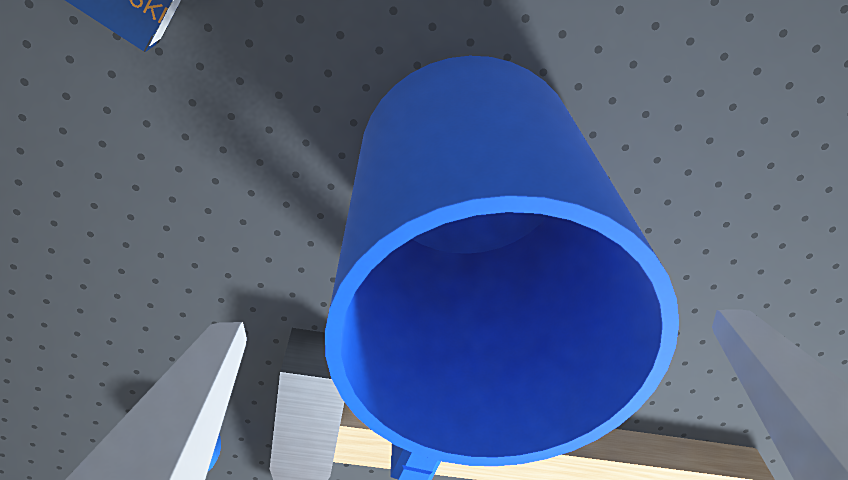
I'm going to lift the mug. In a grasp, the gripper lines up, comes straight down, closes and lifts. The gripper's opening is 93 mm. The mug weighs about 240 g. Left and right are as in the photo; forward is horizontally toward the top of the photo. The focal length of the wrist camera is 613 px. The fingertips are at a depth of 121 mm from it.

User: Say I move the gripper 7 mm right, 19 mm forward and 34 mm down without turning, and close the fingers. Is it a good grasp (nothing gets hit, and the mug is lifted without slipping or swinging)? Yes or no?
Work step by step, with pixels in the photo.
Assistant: Open fingertips: (295, 171) and (702, 160)
Their height above the table: 74 mm
Way in: clear.
The fingers overlap it by 25 mm from their tips.
They meet a corner or a slope.
That's too steep for friction to hold.
Answer: No
